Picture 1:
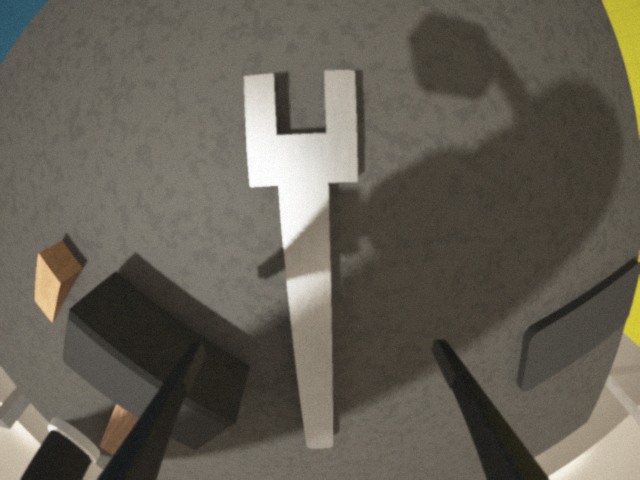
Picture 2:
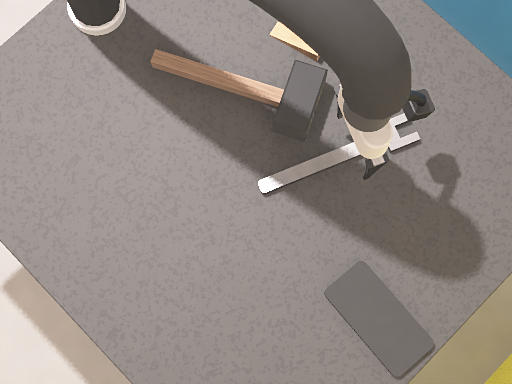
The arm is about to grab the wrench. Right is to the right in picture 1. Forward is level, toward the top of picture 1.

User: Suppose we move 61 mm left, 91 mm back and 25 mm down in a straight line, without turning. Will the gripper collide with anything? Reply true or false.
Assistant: true
